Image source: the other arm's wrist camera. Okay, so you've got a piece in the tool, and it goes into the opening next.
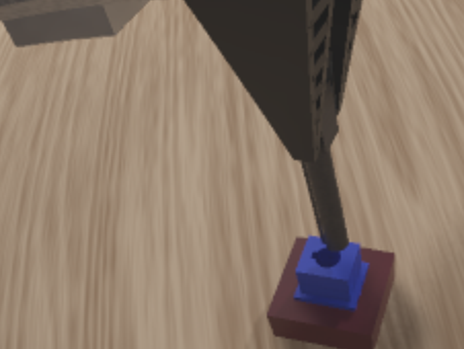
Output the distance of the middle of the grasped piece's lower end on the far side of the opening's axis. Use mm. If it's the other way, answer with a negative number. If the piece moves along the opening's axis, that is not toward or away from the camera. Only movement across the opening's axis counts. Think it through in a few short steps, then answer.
Tip at (337, 244), opening at (327, 257)
Gap along the axis ≈ 4.3 mm
Pushed straight in, it lands at (338, 251)
Its miss has a component of 3.7 px away from the camera
Scale that way ≈ 2.42 px/mm
Offset = 3.7 / 2.42 = 1.5 mm
Answer: 1.5

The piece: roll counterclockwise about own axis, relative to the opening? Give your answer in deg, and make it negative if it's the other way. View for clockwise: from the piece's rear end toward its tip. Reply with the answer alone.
-1

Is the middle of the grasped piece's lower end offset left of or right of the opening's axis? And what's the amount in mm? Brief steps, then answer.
Tip at (337, 244), opening at (327, 257)
Gap along the axis ≈ 4.3 mm
Pushed straight in, it lands at (338, 251)
Its miss has a component of 11.5 px right
Scale that way ≈ 3.06 px/mm
Offset = 11.5 / 3.06 = 3.8 mm
Answer: right, 3.8 mm

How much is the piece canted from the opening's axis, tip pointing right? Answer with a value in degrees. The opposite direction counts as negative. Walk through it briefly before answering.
Tip at (337, 244)
30 mm back along its center line: (321, 174)
If it were straight, that would be at (329, 180)
The difference has a component of 6.7 px left
At about 3.58 px/mm, that's 6.7 / 3.58 = 1.9 mm
Its rear end leans asin(1.9 / 30) = 4° that way, so its tip points right
Answer: 4

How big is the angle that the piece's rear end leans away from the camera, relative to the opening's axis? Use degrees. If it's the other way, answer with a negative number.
6

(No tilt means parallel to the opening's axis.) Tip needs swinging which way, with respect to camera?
Away from the camera.
